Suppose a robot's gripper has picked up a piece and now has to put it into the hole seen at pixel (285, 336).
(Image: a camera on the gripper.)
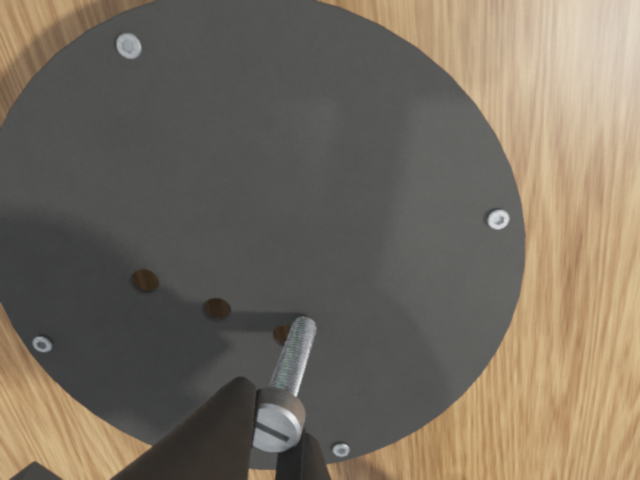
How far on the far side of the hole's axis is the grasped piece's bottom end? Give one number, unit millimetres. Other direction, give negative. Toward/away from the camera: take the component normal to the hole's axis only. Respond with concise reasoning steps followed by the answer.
Tip at [304, 326], hole at [285, 336]
Gap along the axis ≈ 2.3 mm
Pushed straight in, it lands at [305, 322]
Its miss has a component of 16.3 px closer to the camera
Scale that way ≈ 2.49 px/mm
Offset = 16.3 / 2.49 = 6.5 mm
So: -6.5
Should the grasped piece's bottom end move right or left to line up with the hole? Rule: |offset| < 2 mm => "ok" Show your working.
Tip at [304, 326], hole at [285, 336]
Gap along the axis ≈ 2.3 mm
Pushed straight in, it lands at [305, 322]
Its miss has a component of 18.0 px right
Scale that way ≈ 3.03 px/mm
Offset = 18.0 / 3.03 = 5.9 mm
So: left
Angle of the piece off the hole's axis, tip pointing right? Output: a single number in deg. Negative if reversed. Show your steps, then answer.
Tip at [304, 326]
30 mm back along its center line: [284, 387]
If it were straight, that would be at [299, 392]
The difference has a component of 15.9 px left
At about 3.7 px/mm, that's 15.9 / 3.7 = 4.3 mm
Its back end leans asin(4.3 / 30) = 8° that way, so its tip points right
So: 8
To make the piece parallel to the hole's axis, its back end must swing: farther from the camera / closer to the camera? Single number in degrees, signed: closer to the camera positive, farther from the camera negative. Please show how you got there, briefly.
Tip at [304, 326]
30 mm back along its center line: [284, 387]
If it were straight, that would be at [299, 392]
The difference has a component of 2.4 px closer to the camera
At about 2.85 px/mm, that's 2.4 / 2.85 = 0.8 mm
Its back end leans asin(0.8 / 30) = 2° that way, so its tip points farther from the camera
So: -2
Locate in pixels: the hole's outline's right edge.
[298, 338]
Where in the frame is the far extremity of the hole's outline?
[284, 347]
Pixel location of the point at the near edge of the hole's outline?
[286, 326]
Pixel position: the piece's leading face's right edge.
[316, 328]
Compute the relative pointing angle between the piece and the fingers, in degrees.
9°
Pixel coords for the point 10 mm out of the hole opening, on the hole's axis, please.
[282, 356]
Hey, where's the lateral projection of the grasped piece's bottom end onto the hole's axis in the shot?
[284, 341]
